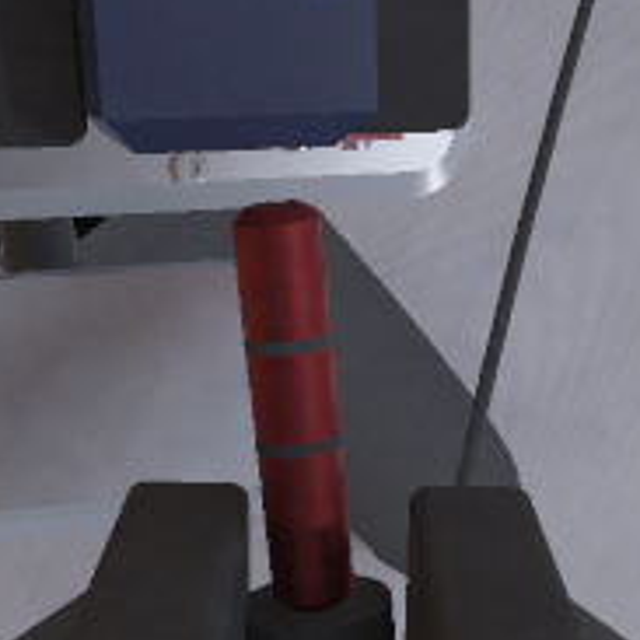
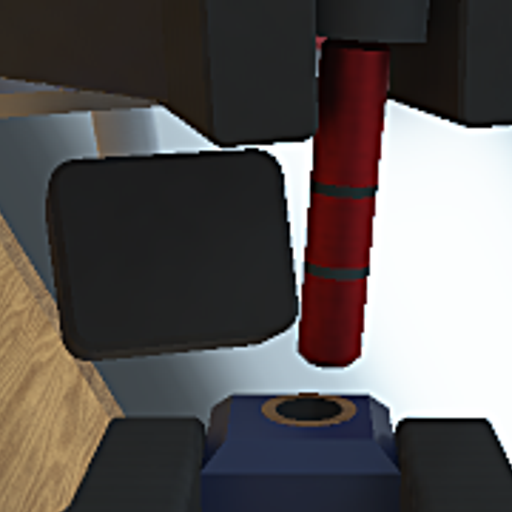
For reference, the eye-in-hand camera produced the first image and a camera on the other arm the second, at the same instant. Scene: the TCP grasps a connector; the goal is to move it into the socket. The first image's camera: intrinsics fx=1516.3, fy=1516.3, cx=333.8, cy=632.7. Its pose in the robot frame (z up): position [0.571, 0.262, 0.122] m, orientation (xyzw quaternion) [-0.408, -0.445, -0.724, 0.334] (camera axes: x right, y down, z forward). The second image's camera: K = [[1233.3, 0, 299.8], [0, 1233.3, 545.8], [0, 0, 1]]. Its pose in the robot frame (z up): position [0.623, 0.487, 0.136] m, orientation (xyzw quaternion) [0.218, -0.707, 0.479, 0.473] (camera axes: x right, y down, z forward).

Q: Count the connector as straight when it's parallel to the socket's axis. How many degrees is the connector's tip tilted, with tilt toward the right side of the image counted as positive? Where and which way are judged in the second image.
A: -4°

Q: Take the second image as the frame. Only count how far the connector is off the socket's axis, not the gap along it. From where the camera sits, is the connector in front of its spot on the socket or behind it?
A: behind

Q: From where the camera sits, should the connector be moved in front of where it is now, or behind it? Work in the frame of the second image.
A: in front

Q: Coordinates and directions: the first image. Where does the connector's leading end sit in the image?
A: x=273, y=205

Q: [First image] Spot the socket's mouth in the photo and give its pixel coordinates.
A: x=235, y=144

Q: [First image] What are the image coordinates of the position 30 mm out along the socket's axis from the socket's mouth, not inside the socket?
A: x=251, y=546

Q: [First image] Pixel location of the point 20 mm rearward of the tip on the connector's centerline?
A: x=302, y=478

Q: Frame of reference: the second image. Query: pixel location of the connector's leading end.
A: x=328, y=361

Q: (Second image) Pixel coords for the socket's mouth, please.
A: x=308, y=409

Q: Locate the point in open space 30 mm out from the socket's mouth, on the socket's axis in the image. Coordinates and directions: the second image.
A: x=310, y=86

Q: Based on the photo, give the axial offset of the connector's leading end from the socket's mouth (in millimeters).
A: 3.9

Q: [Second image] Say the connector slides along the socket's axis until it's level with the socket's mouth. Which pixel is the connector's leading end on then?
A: x=327, y=398

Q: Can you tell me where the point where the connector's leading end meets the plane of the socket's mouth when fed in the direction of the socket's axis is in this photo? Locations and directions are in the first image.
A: x=271, y=146
